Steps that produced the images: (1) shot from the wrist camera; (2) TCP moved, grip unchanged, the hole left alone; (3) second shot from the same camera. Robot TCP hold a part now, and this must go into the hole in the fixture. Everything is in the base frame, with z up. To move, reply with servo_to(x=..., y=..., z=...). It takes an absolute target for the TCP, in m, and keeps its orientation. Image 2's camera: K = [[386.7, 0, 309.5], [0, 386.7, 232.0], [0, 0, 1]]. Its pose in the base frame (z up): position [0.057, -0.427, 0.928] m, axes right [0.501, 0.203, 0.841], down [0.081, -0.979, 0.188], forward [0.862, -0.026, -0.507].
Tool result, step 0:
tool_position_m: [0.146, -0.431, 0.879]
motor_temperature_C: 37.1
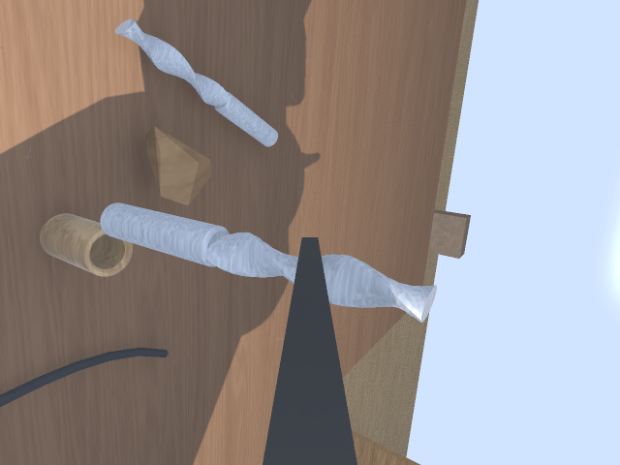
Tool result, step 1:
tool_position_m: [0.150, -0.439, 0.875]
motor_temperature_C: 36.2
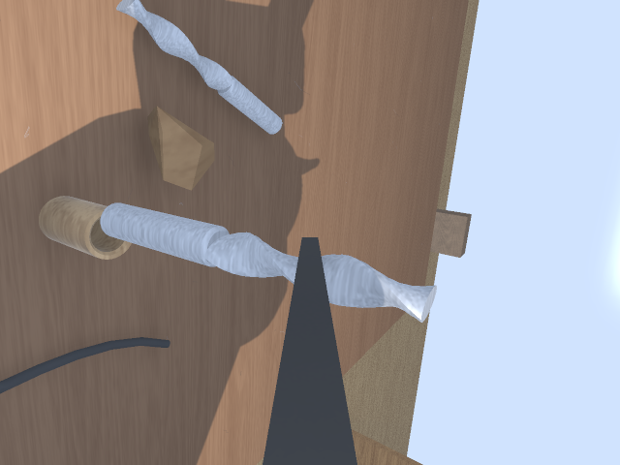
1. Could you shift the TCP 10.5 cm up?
servo_to(x=0.150, y=-0.439, z=0.980)
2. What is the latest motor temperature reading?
36.2 C
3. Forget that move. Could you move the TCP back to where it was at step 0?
servo_to(x=0.146, y=-0.431, z=0.879)
